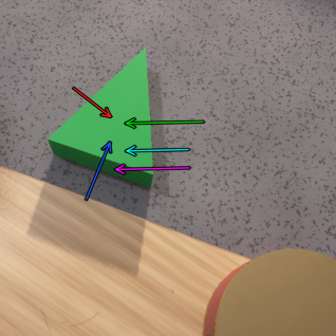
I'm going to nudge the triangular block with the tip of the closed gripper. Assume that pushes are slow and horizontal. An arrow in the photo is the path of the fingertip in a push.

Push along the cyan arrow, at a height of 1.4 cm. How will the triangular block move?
It slides, and turns clockwise by about 30° (seen from above).
